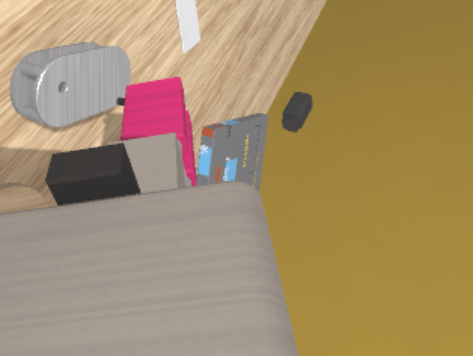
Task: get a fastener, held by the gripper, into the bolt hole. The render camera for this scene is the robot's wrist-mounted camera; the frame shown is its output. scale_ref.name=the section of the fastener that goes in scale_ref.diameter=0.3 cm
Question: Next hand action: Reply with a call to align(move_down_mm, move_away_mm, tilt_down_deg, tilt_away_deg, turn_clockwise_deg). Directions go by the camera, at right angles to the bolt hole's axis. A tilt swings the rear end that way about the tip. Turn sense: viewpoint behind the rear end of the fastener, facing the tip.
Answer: align(0.2, -0.4, 3, -5, 0)
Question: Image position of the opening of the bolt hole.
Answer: (62,87)
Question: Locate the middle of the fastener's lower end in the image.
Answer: (118,101)
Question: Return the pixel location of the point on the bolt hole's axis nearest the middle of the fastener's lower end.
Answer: (117,101)
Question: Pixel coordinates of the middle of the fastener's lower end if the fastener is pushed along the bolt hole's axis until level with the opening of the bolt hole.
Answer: (63,87)
